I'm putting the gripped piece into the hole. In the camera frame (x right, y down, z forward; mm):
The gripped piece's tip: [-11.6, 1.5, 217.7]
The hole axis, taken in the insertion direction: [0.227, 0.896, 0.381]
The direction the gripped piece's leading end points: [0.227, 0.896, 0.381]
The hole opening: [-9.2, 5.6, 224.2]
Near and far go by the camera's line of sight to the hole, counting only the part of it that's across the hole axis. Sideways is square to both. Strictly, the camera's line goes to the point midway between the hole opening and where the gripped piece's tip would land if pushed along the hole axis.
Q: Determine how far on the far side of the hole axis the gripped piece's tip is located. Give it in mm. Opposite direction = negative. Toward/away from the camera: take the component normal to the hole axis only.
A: -4.2
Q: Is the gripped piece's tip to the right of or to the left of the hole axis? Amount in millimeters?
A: 1.6 mm left
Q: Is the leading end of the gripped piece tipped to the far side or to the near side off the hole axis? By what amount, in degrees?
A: 0 deg
